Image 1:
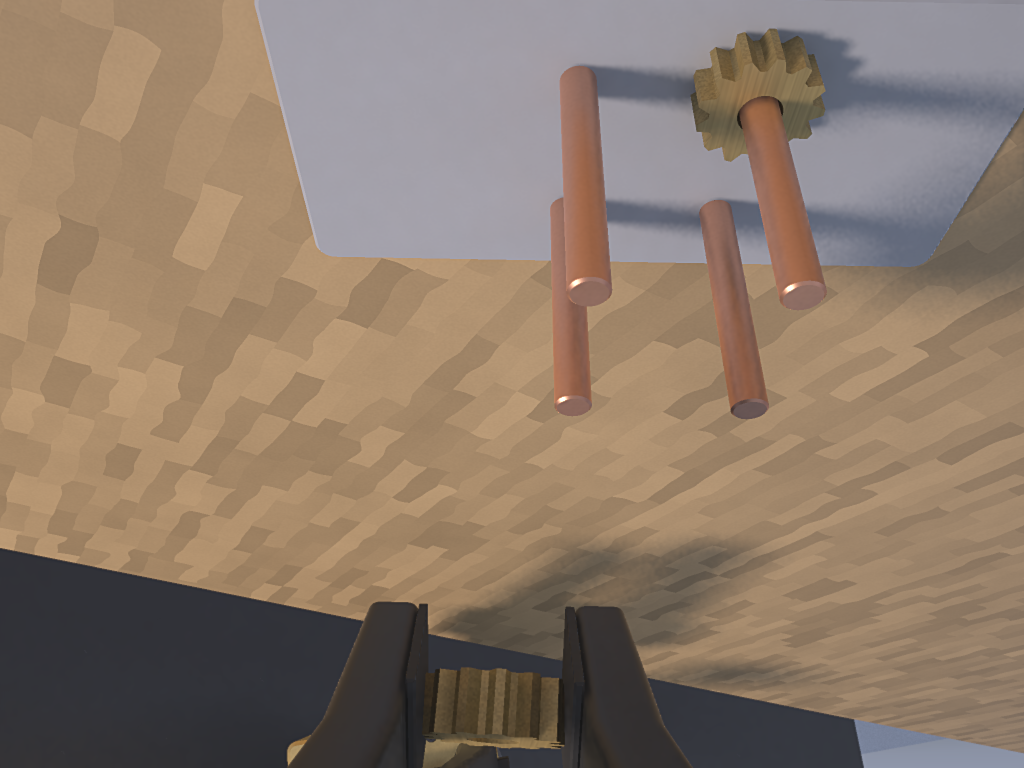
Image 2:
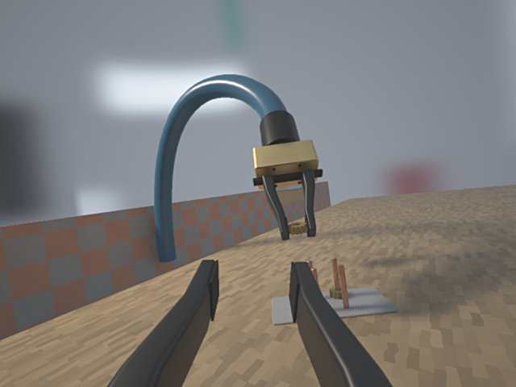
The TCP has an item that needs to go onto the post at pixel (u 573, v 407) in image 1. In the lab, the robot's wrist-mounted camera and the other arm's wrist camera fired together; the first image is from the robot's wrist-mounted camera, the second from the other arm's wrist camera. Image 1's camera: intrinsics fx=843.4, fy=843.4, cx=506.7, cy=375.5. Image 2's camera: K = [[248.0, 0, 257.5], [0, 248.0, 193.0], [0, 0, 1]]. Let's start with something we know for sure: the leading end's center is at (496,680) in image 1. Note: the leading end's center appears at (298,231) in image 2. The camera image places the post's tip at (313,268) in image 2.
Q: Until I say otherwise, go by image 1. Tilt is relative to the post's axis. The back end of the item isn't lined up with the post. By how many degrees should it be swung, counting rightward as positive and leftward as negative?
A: +3°

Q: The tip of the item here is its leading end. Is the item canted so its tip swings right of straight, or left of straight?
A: Right

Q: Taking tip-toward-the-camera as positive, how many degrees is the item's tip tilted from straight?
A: 6 degrees

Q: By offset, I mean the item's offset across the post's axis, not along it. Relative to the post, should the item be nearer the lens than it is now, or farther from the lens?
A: Nearer

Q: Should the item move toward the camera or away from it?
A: toward
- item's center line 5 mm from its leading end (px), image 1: (494,714)
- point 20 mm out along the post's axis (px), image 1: (576,509)
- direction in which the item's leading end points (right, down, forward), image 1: [0.07, -0.88, 0.47]
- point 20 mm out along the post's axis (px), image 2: (311,251)
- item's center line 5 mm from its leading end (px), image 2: (297,227)
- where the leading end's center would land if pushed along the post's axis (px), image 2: (303,271)
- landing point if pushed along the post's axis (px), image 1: (501,423)
